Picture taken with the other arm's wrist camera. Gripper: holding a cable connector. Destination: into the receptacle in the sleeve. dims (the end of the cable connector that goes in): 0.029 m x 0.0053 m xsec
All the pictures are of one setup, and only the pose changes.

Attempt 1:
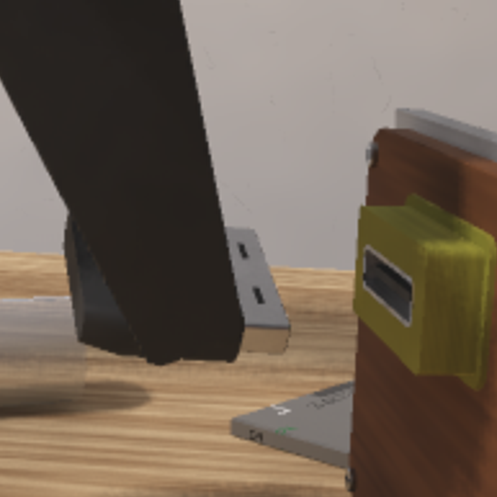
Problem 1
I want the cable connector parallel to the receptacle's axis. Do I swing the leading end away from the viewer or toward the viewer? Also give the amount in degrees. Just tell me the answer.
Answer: toward, 6°
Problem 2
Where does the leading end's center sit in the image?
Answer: [268, 288]
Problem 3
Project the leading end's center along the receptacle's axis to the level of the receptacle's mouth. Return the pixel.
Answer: [382, 290]
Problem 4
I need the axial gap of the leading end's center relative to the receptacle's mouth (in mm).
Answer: 18 mm

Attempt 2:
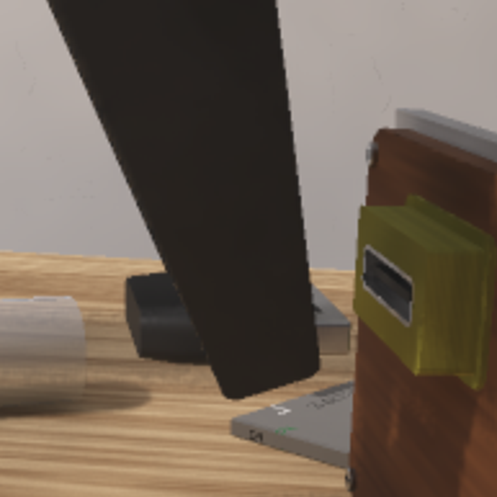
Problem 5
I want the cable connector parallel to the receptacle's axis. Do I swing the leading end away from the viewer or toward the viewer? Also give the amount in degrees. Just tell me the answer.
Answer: toward, 1°
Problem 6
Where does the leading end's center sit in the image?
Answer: [329, 316]
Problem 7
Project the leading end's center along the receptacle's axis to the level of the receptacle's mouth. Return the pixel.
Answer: [384, 317]
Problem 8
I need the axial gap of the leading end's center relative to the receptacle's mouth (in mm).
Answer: 9 mm

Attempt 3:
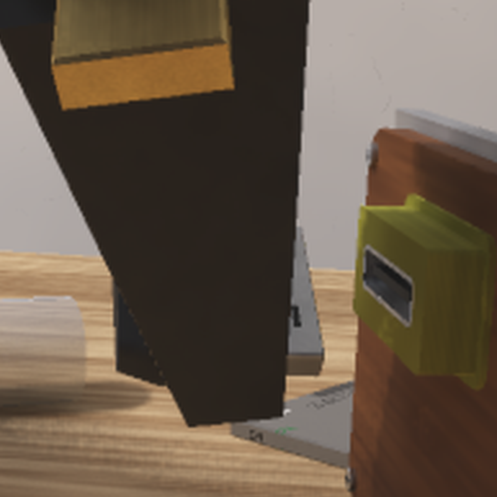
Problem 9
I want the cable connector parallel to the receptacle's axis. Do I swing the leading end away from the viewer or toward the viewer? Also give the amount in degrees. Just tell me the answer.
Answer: toward, 1°
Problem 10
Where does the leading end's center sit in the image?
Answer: [310, 298]
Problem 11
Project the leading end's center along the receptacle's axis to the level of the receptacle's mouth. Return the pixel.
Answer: [381, 299]
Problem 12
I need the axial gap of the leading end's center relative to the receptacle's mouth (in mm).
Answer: 11 mm

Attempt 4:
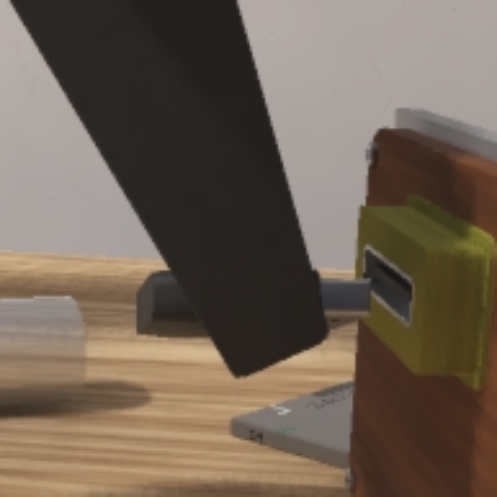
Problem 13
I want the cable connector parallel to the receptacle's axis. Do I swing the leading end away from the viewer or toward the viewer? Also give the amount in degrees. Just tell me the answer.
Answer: 0°
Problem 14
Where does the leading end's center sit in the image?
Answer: [347, 307]
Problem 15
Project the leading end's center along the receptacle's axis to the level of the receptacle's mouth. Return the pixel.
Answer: [397, 307]
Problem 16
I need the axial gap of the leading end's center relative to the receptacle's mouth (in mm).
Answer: 8 mm

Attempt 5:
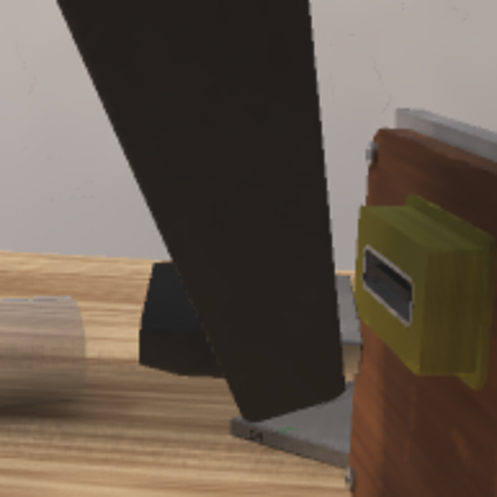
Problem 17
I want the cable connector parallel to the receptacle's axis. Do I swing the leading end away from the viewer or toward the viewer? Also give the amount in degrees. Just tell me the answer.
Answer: away, 8°
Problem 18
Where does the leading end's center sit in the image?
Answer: [354, 322]
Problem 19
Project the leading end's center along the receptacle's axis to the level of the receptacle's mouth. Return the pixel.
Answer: [405, 322]
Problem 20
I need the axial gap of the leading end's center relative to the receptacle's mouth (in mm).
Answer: 8 mm

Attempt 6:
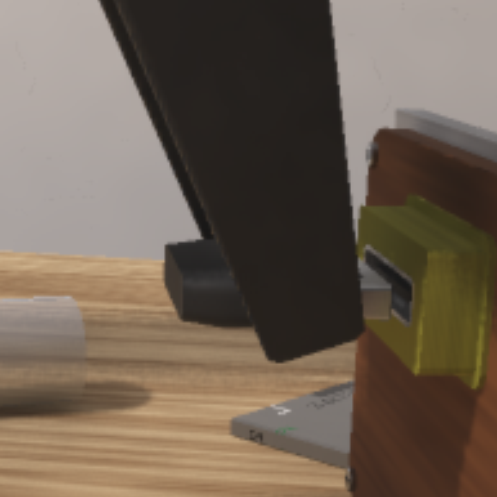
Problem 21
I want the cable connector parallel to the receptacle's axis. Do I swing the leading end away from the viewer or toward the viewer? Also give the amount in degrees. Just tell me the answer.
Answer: 0°
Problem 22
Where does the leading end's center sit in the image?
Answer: [369, 283]
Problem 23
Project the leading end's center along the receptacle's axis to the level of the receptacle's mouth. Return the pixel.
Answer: [386, 283]
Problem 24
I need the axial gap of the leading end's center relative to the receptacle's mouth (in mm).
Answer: 3 mm

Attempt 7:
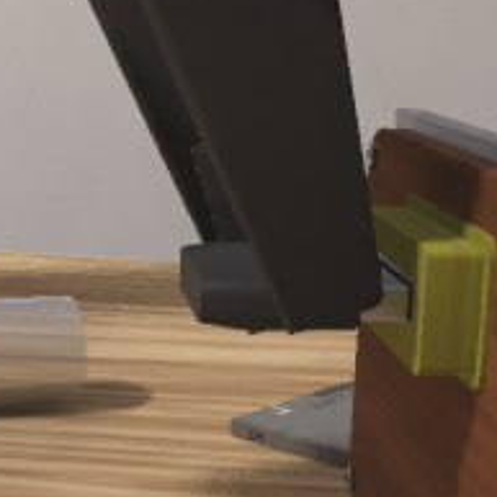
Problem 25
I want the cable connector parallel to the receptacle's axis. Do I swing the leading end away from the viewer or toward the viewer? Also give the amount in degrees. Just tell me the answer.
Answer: 0°
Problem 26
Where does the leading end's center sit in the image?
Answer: [385, 285]
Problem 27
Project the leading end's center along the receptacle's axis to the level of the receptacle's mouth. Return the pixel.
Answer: [386, 285]
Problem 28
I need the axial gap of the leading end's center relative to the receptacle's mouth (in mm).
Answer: 0 mm

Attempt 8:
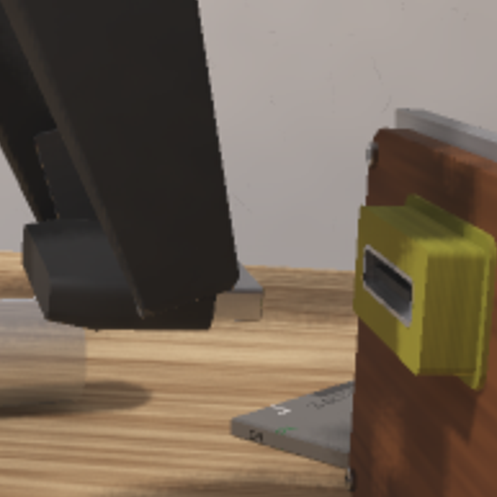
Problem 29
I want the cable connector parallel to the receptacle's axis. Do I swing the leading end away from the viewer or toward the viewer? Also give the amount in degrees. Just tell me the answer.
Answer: toward, 8°
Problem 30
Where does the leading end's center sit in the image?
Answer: [235, 274]
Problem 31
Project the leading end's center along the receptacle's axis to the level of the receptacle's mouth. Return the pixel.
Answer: [389, 277]
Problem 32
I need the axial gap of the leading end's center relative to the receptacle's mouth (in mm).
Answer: 24 mm
